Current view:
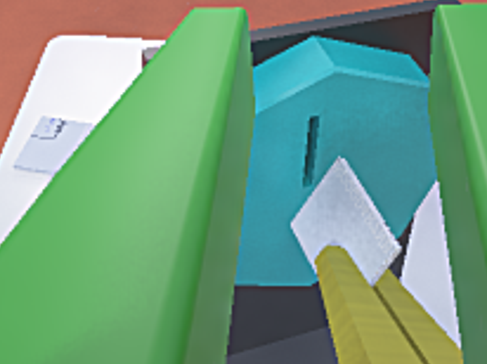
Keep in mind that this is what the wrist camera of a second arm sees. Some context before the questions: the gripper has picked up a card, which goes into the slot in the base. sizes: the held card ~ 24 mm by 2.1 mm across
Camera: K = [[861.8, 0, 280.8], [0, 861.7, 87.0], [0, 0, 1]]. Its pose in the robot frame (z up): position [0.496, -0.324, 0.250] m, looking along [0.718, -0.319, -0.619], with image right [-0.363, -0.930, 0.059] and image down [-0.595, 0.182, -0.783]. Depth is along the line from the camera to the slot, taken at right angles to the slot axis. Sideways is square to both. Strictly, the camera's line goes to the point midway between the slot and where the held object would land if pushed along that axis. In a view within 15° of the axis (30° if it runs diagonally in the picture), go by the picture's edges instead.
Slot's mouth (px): (310, 152)
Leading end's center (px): (316, 191)
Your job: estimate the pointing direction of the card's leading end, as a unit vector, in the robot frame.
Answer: [1.00, 0.00, 0.00]
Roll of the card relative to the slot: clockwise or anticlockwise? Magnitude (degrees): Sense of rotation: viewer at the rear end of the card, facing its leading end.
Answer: Clockwise, 29°
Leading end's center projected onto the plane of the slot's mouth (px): (309, 179)
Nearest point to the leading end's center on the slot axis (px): (318, 165)
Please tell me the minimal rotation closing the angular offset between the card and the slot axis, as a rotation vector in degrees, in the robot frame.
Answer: [0, 0, 0]
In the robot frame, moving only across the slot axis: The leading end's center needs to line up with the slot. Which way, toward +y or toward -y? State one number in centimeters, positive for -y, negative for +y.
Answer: 0.0
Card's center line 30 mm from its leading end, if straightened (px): (366, 278)
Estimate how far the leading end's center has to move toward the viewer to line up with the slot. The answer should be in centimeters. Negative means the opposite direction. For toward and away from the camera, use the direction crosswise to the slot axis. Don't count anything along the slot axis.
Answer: +0.9
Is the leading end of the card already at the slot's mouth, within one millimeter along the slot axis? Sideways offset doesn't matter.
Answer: No
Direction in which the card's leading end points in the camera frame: [-0.37, -0.60, 0.71]
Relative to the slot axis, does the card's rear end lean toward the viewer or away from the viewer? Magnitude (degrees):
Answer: 0°
